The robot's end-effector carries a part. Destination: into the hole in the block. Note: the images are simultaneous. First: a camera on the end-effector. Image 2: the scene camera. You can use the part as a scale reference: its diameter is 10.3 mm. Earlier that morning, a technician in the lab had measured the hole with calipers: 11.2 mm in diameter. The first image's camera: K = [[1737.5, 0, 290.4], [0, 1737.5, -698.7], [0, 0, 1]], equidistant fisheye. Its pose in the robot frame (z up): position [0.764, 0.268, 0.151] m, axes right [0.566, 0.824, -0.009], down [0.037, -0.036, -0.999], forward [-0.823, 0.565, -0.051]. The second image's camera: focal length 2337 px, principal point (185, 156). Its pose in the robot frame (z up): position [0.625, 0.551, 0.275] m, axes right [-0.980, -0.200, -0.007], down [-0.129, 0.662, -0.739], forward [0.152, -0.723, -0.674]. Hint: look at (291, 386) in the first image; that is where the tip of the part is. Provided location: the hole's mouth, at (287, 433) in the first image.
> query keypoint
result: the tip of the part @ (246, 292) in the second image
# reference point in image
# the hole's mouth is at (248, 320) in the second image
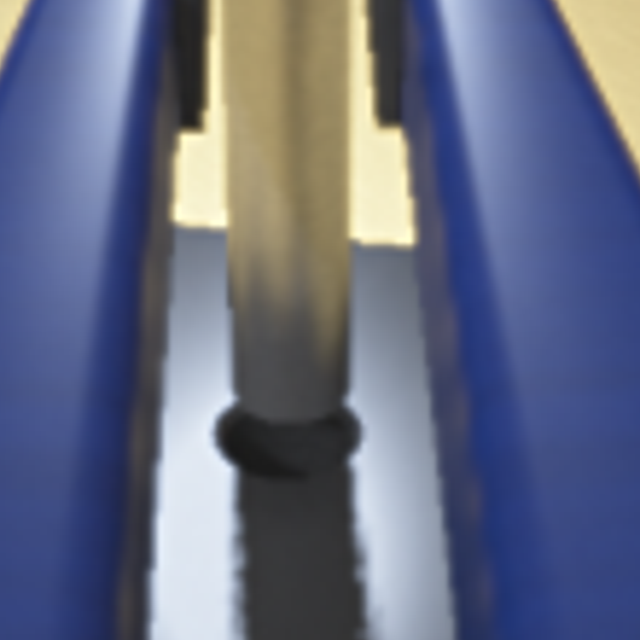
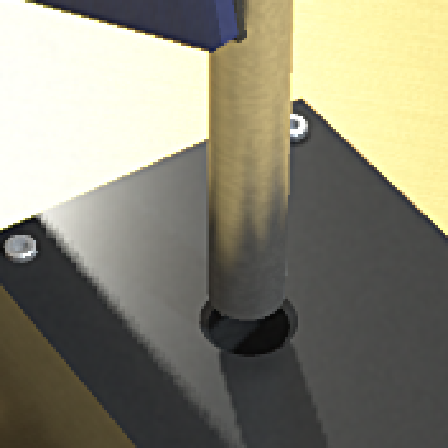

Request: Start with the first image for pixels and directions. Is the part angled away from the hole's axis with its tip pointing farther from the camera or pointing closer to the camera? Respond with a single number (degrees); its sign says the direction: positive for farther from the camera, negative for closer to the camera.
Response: 0.0
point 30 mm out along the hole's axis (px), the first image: (283, 156)
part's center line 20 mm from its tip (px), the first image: (288, 201)
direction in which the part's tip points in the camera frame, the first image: [0.01, 1.00, 0.05]
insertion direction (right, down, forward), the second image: [0.01, 0.74, 0.67]
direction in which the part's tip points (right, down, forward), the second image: [0.01, 0.74, 0.67]
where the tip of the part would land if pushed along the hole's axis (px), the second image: (246, 321)
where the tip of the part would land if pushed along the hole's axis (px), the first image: (291, 433)
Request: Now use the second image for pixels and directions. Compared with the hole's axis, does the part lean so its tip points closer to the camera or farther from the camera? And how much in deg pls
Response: 0.0°
